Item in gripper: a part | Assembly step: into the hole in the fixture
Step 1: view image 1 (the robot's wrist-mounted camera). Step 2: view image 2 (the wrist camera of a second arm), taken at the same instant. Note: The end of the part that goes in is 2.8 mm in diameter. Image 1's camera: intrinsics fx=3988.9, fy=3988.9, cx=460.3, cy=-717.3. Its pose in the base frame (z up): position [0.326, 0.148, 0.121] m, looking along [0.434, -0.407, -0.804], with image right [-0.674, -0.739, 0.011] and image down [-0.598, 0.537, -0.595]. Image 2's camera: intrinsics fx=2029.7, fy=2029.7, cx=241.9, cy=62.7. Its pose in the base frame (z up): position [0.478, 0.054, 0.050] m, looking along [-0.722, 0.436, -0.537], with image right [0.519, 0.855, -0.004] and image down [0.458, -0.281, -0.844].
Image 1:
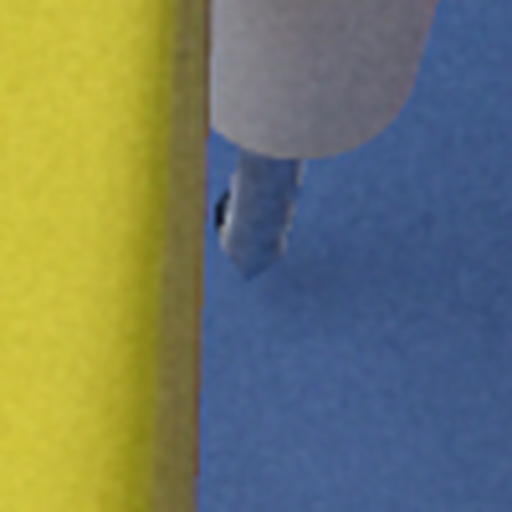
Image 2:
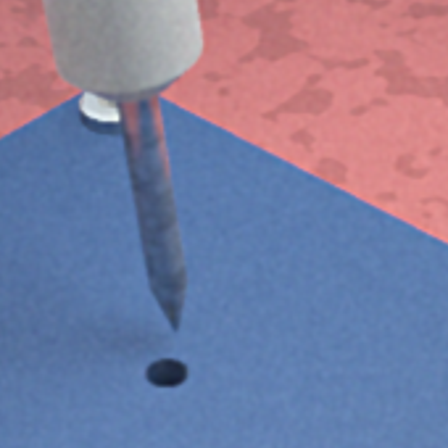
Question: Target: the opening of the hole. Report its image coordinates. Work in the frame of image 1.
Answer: [248, 215]

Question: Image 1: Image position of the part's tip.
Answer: [246, 276]

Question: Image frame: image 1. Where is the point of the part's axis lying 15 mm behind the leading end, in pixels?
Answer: [278, 129]

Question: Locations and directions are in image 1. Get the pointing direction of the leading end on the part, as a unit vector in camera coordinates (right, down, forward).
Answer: [-0.13, 0.59, 0.80]

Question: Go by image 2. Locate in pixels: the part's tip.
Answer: [176, 329]

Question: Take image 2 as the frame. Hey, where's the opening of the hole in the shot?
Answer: [167, 373]

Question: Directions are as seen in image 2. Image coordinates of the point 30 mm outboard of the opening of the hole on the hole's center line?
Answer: [155, 1]

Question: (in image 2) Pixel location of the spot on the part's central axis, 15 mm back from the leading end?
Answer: [146, 153]

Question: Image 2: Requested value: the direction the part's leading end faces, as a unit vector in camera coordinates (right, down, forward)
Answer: [0.12, 0.85, 0.52]

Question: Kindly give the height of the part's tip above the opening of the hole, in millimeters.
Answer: 1.2

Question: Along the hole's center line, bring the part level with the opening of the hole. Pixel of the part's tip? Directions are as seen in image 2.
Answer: [176, 342]

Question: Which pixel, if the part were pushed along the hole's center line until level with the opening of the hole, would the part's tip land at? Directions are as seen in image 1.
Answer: [247, 287]

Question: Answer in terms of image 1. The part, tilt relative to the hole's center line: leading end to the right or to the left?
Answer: Left

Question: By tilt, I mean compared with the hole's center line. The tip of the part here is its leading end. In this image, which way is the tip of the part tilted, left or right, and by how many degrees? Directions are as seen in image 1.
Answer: Left, 7 degrees

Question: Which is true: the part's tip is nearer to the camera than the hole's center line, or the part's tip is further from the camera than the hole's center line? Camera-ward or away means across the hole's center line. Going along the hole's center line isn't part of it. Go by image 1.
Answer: Nearer

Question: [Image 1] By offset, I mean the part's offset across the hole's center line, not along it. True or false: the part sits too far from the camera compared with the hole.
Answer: False

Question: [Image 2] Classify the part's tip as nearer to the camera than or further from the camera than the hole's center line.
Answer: Further
